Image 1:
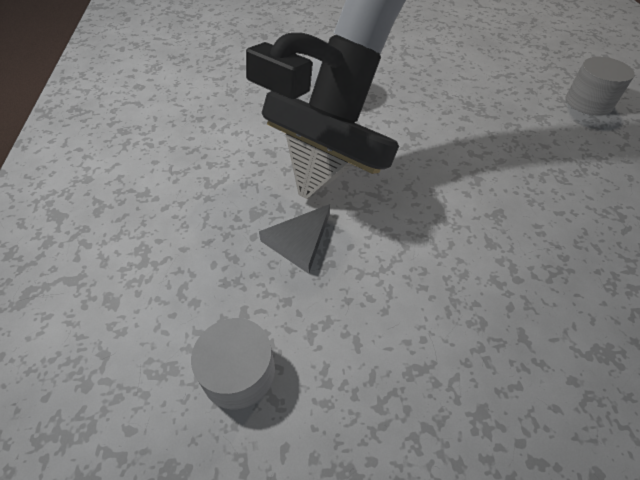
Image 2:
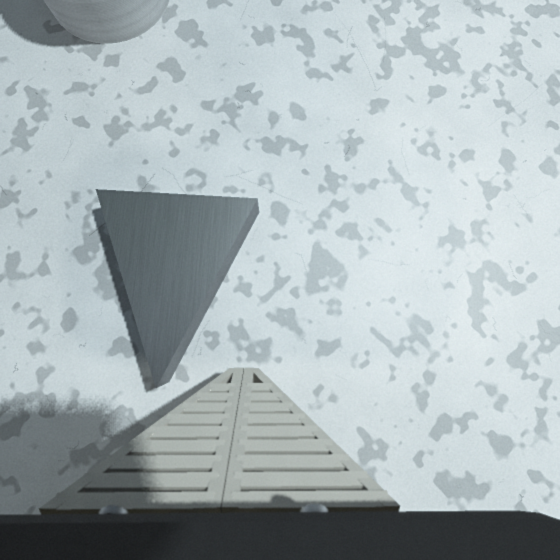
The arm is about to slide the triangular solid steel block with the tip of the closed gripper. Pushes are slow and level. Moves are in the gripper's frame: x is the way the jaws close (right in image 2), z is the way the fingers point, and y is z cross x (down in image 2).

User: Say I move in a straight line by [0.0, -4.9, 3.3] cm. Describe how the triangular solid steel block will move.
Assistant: It slides, and turns counterclockwise by about 15° (seen from above).

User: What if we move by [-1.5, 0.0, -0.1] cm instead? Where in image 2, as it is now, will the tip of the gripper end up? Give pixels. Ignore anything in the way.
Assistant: [198, 377]

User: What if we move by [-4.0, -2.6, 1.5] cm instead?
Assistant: [127, 286]

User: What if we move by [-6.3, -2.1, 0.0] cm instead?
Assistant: [36, 320]
